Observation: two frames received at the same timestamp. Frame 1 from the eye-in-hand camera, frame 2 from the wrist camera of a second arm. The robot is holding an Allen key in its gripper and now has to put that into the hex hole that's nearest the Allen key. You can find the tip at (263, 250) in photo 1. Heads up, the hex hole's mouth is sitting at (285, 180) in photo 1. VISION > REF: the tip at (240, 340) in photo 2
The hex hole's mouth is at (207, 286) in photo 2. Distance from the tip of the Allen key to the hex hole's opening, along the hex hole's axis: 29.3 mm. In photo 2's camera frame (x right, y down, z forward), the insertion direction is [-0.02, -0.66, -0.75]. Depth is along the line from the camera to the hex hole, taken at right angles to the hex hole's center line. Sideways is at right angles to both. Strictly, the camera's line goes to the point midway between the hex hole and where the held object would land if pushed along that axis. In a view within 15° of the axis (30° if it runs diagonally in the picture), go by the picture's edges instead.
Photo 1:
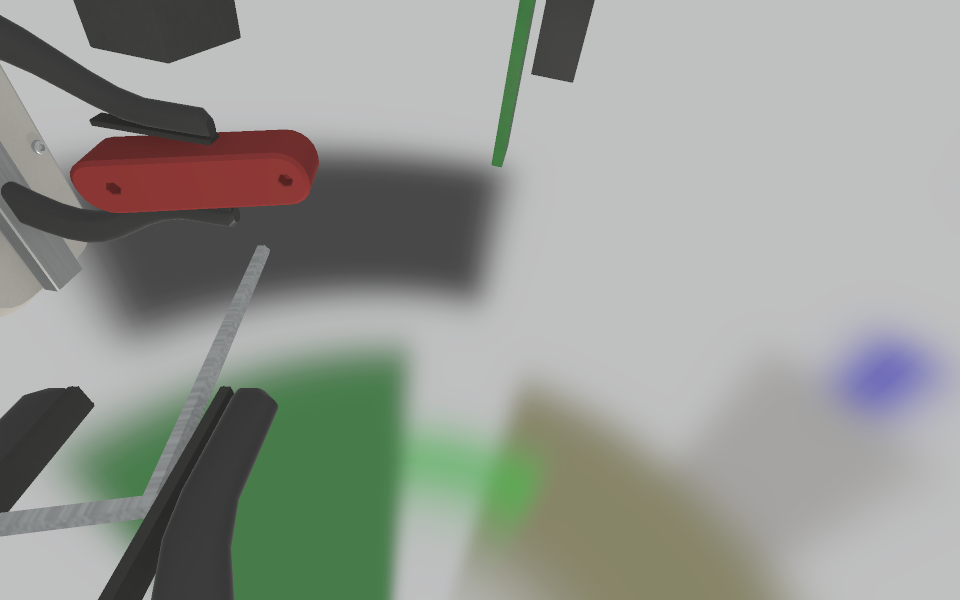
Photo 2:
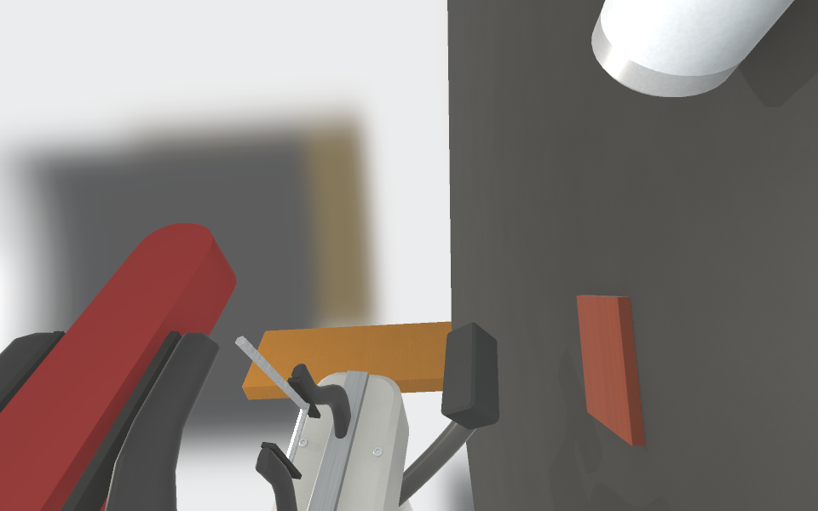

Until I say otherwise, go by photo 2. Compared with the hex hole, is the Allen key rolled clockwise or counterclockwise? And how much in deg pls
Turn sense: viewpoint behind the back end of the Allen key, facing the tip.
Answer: 0 degrees

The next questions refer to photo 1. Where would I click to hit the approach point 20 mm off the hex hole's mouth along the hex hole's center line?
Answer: (267, 220)

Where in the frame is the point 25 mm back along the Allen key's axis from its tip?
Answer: (233, 317)

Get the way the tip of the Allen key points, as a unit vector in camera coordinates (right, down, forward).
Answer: [-0.12, -0.63, 0.76]

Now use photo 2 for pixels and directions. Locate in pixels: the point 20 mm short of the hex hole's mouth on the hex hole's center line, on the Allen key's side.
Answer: (235, 327)

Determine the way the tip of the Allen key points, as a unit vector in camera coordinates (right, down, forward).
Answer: [-0.11, -0.63, -0.77]

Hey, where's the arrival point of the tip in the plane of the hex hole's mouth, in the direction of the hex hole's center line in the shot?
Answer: (200, 283)

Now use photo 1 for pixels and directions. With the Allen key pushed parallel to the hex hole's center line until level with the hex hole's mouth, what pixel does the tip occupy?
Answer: (289, 187)

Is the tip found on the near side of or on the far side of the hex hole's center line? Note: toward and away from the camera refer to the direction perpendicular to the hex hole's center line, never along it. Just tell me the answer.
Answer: far side

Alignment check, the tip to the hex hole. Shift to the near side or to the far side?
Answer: near side
